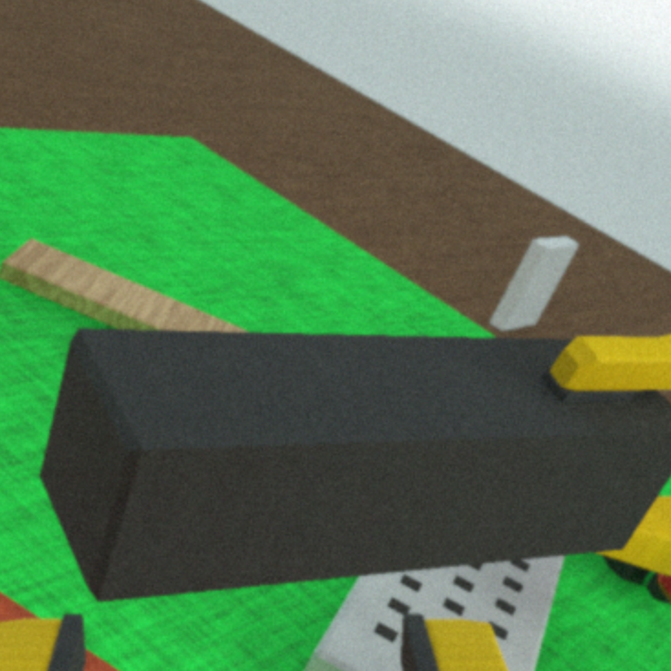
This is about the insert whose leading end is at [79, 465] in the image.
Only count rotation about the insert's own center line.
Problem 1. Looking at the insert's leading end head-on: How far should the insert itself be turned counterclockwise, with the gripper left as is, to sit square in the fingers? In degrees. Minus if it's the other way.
-6.6
